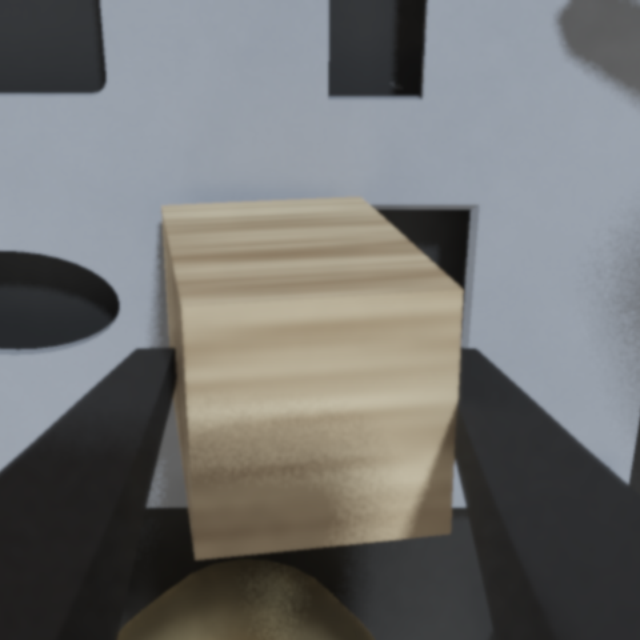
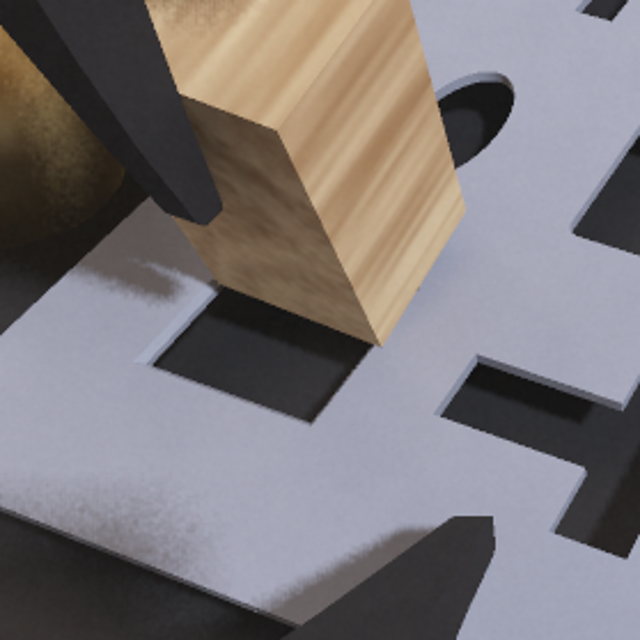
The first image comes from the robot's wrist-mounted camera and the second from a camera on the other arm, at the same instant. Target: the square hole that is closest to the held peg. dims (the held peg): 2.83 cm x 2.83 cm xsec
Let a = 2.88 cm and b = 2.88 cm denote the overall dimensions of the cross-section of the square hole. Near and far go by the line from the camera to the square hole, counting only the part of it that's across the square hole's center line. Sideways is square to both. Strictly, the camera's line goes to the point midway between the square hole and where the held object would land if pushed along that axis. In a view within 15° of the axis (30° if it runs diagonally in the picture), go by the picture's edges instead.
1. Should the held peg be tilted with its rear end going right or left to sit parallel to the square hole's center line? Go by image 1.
left
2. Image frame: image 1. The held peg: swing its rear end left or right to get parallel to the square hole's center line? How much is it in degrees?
left, 10°
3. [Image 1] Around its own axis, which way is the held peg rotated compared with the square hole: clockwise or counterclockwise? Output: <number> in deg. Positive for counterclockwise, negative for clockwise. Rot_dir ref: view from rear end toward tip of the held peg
0
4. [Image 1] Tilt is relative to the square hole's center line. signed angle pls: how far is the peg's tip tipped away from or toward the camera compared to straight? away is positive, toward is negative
+5°
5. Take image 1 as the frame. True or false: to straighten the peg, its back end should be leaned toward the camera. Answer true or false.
false
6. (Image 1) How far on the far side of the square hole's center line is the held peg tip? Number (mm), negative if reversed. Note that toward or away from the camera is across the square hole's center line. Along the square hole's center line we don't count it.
-3
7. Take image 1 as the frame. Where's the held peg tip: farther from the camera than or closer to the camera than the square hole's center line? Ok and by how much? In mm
closer, 3 mm
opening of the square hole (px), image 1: (369, 304)
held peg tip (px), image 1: (264, 296)
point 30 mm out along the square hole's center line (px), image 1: (382, 398)
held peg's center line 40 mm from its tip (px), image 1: (314, 404)
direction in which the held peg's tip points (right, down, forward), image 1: [-0.17, -0.35, 0.92]
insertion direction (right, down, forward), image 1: [0.00, -0.44, 0.90]
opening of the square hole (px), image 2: (281, 323)
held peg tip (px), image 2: (345, 246)
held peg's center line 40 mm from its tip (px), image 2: (252, 46)
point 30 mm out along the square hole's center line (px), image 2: (207, 162)
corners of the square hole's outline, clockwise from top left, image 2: (257, 238), (411, 289), (309, 419), (143, 359)
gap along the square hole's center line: 4 mm
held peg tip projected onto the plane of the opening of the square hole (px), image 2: (351, 264)
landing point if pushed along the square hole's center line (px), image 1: (265, 287)
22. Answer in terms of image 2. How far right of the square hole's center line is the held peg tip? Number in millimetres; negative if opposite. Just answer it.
13
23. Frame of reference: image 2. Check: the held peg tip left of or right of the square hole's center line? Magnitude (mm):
right, 13 mm
